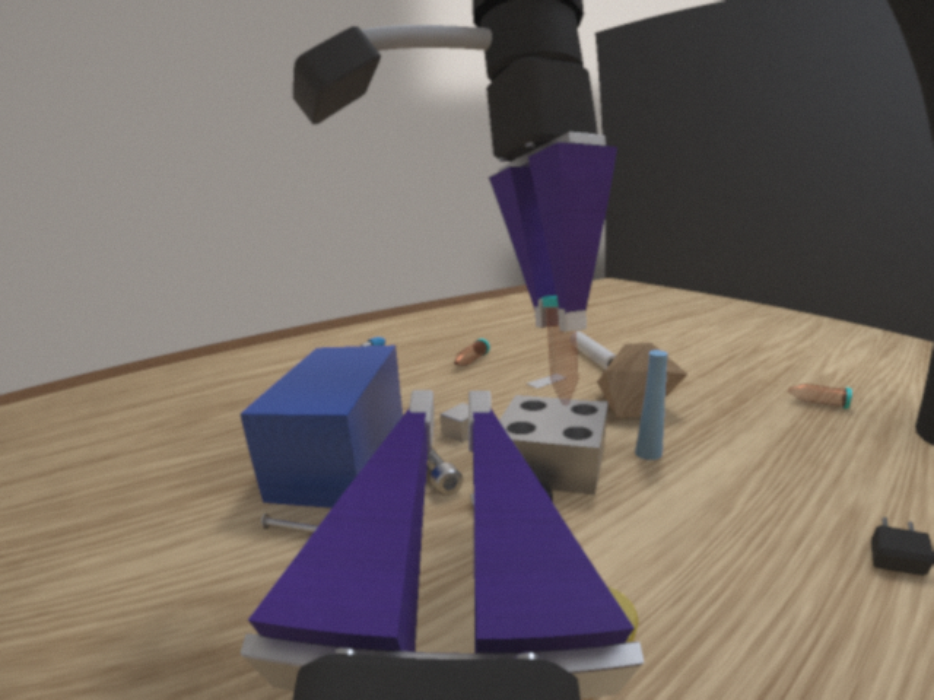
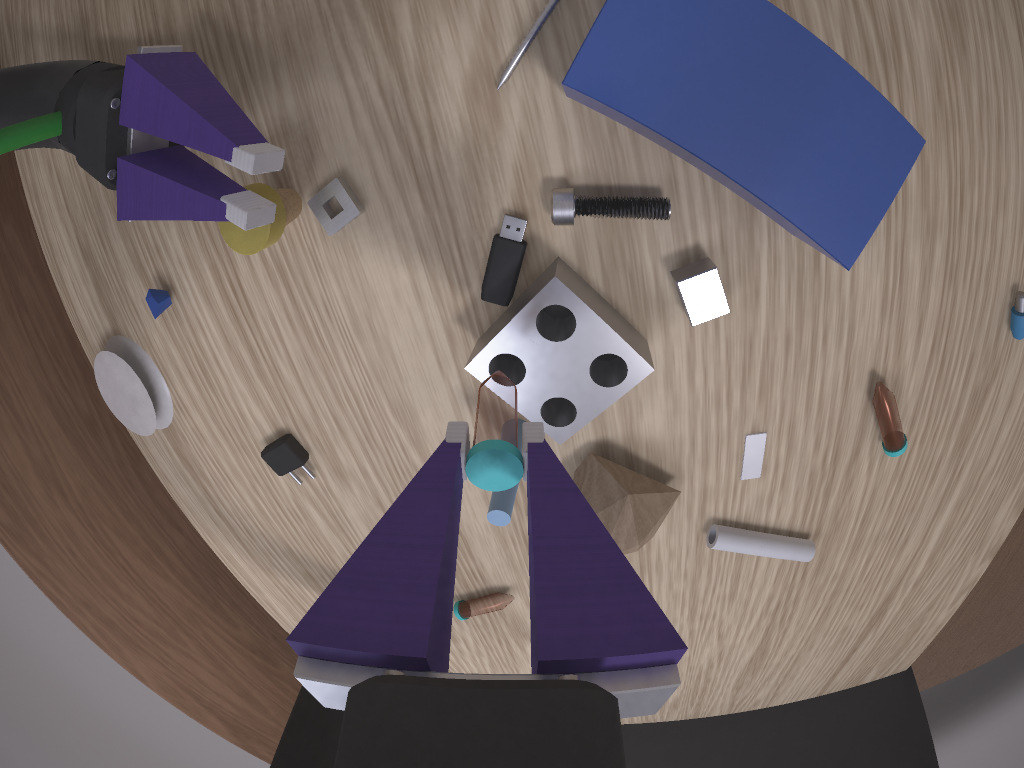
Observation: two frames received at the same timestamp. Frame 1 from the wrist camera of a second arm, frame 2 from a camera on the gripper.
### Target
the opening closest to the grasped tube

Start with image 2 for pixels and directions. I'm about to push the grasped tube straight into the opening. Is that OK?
No. Swing the grasped tube's rear end 8 degrees to the left, pivoting on its leading end. Move the grasped tube 3.2 mm to the right and 9.5 mm further from the camera. Then push it straight in.
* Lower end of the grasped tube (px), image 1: [565, 404]
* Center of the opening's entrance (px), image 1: [577, 433]
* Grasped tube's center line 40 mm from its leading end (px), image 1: [562, 338]
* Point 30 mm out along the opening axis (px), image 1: [579, 388]
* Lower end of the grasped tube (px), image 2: [498, 374]
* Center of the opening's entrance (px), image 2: [507, 370]
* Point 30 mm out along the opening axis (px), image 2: [497, 402]
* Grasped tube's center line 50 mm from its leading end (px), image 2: [495, 444]
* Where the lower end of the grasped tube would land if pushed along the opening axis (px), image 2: [505, 352]
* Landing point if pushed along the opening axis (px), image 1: [564, 437]

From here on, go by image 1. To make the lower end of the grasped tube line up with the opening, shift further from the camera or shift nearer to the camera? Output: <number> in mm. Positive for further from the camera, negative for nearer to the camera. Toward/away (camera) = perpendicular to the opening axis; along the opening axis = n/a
6.0

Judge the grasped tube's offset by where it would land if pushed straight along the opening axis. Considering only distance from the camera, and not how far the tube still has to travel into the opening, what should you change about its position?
Move it farther from the camera
